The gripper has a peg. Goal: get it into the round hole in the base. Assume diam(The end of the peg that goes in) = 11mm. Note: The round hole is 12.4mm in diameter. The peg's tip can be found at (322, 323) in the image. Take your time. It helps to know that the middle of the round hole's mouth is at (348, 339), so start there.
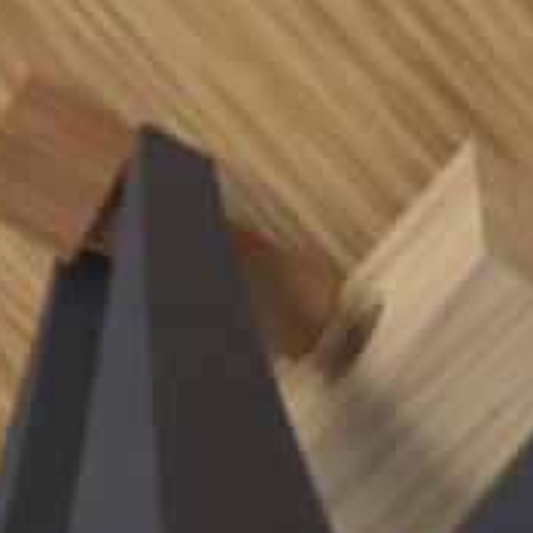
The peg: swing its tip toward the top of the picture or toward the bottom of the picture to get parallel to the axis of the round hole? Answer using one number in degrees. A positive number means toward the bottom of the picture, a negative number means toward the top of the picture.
6

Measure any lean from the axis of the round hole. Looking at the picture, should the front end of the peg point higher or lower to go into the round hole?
lower

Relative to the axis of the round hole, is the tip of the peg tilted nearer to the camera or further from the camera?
nearer
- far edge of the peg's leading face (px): (318, 320)
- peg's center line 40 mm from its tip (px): (35, 157)
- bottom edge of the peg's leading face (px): (304, 359)
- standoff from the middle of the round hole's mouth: 4.0 mm
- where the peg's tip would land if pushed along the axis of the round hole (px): (349, 343)
